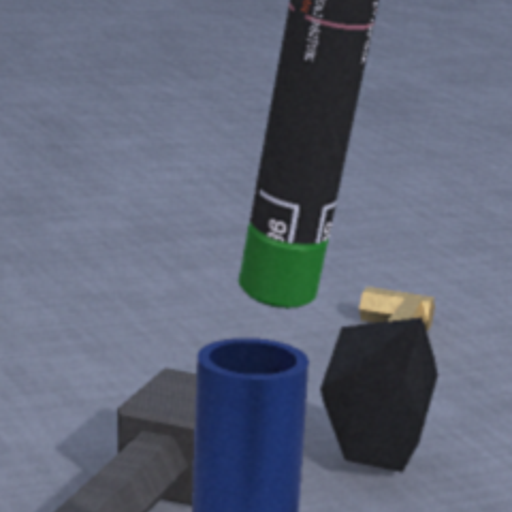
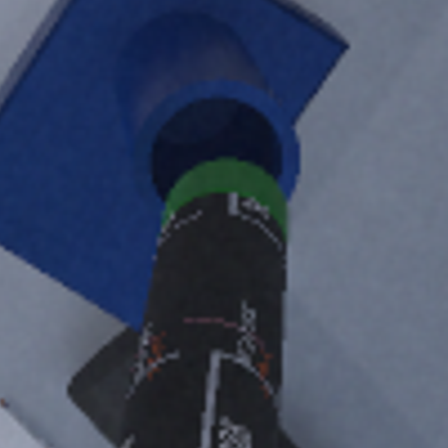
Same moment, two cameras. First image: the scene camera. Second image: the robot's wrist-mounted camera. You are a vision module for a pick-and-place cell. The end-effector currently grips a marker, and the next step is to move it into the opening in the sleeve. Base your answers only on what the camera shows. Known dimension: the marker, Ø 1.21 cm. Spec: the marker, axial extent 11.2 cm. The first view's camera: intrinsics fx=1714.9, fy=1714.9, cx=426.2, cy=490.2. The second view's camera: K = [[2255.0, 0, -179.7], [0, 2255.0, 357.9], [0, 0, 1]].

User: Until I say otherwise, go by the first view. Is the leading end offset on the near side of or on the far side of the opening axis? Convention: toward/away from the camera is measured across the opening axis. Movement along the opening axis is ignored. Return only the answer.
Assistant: far side

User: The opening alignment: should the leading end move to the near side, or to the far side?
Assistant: near side

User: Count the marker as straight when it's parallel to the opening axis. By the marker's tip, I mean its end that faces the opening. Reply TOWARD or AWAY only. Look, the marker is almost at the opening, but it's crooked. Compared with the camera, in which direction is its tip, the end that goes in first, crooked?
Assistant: AWAY

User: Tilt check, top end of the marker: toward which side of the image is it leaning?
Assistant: Right
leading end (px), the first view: [276, 293]
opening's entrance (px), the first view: [253, 358]
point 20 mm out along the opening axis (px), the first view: [259, 233]
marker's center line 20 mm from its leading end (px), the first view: [300, 170]
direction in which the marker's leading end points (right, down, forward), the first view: [-0.22, 0.84, 0.50]
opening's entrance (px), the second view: [216, 162]
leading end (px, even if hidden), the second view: [226, 214]
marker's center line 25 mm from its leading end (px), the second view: [215, 305]
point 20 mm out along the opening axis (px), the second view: [233, 204]
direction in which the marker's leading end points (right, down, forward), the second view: [0.20, -0.38, 0.90]
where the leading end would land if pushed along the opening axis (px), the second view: [218, 192]
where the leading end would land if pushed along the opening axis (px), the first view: [273, 357]

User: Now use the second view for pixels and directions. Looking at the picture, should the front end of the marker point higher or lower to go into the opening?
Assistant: lower

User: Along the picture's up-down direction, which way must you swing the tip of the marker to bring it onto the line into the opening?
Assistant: Downward

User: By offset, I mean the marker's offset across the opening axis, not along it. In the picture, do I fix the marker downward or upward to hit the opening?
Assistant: Fix it upward in the picture.
